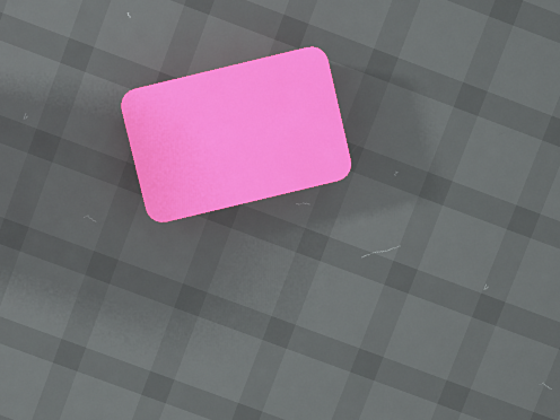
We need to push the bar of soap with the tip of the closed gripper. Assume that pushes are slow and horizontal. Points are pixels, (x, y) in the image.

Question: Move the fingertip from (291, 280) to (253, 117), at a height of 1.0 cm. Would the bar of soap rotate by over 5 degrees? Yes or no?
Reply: Yes
